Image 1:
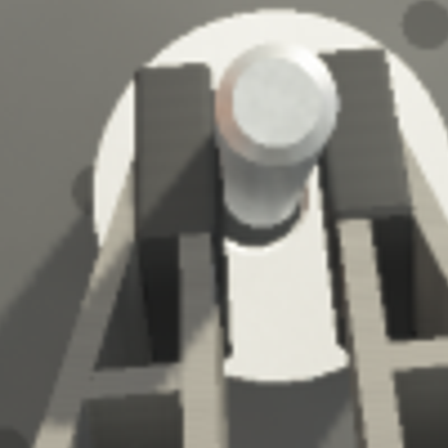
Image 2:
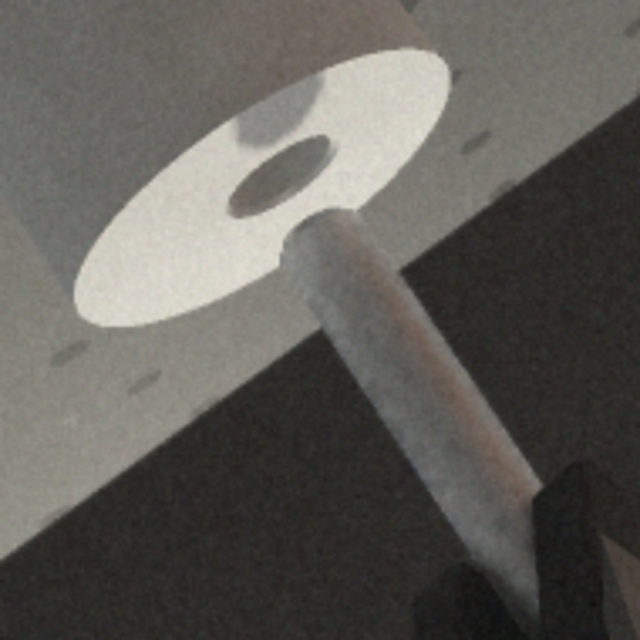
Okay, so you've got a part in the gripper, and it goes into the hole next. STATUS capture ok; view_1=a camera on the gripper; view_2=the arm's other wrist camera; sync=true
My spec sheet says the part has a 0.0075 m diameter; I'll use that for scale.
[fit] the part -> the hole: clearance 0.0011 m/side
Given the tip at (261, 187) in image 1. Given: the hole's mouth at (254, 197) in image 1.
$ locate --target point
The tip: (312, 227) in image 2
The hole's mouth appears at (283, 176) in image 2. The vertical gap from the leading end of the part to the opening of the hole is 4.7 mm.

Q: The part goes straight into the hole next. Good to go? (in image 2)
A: Yes. It's lined up and straight, so push it straight in.
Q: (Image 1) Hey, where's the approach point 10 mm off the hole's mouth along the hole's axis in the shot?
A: (253, 186)
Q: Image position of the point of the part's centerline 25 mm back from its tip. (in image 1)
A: (265, 163)
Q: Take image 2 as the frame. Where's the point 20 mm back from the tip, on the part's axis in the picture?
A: (447, 429)
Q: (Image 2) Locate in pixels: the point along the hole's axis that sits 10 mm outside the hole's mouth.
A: (353, 274)
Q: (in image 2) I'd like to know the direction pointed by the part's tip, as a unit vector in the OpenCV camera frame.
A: [-0.56, -0.79, 0.23]
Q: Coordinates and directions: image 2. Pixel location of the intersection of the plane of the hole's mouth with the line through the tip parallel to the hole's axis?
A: (280, 182)
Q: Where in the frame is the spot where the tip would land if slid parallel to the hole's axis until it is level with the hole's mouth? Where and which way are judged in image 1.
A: (261, 192)
